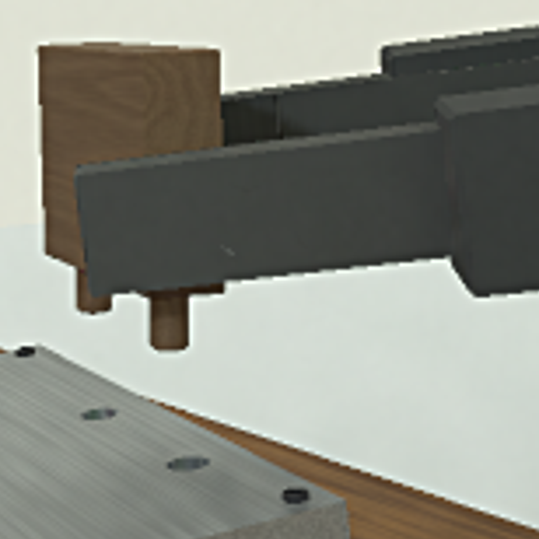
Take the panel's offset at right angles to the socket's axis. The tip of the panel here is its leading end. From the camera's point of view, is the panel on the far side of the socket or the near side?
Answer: The near side

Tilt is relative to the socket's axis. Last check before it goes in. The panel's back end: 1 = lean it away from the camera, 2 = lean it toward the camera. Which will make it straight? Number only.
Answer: 2

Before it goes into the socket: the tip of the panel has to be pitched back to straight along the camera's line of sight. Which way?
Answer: Away from the lens

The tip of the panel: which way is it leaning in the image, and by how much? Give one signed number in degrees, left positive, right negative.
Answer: 6°

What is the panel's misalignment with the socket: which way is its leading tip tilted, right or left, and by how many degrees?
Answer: Left, 6 degrees

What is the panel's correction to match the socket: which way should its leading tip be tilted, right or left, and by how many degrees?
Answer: Right, 6 degrees
